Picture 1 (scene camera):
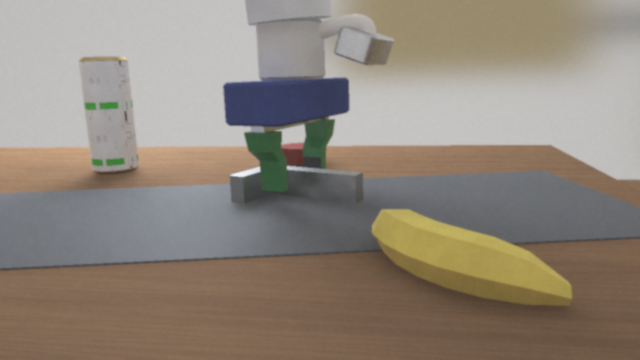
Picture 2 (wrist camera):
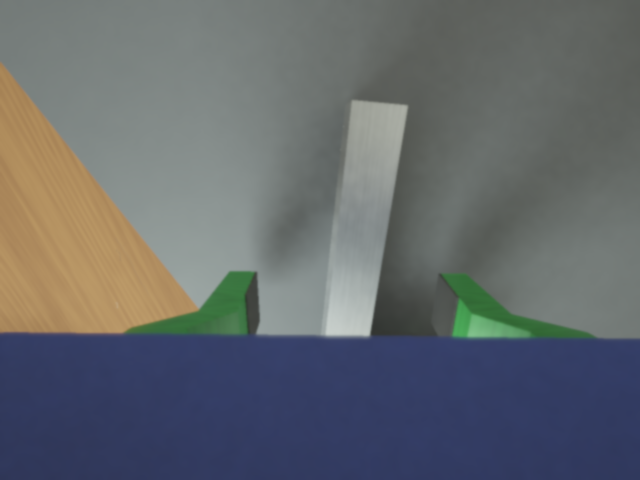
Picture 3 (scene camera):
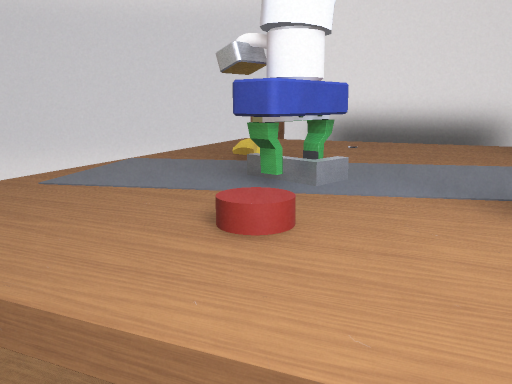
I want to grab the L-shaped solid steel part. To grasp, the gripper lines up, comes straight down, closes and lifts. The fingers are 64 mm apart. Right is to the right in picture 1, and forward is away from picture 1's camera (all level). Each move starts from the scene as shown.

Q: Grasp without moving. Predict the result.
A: It's held firmly, and lifts cleanly.

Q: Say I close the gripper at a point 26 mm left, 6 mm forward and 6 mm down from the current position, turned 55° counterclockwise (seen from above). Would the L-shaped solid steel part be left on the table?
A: No.

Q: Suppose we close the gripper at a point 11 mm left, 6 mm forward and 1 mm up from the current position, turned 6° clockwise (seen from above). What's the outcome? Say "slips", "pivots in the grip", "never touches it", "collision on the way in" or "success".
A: collision on the way in

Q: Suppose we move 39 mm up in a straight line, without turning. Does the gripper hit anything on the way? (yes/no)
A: no

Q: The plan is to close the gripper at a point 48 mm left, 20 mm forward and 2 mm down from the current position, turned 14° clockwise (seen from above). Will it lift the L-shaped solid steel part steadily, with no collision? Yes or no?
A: No

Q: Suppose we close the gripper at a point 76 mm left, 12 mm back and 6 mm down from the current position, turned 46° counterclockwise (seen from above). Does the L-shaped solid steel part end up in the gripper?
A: No

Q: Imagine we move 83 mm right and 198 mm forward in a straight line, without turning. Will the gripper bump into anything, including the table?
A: Yes.

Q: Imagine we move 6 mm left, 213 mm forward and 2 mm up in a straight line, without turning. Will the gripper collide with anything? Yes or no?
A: Yes

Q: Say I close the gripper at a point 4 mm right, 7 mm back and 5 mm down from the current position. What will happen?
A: It's held firmly, and lifts cleanly.

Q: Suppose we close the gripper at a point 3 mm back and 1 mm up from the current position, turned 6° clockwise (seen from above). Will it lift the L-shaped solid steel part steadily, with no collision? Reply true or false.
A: true

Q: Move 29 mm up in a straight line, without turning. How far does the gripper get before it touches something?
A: All the way

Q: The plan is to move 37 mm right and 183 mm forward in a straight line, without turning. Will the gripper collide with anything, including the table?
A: Yes.

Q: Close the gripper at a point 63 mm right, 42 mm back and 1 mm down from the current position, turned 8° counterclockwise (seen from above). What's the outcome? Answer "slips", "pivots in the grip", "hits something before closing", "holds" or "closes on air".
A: slips

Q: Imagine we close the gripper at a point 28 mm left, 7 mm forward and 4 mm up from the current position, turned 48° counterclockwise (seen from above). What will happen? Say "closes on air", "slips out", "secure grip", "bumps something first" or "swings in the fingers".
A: secure grip

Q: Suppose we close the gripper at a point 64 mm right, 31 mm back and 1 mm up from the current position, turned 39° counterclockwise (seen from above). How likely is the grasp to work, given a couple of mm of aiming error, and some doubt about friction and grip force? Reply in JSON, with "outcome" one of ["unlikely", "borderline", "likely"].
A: {"outcome": "unlikely"}

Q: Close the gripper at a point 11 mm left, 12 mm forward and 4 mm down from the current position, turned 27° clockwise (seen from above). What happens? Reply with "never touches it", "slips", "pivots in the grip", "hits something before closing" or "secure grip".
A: hits something before closing
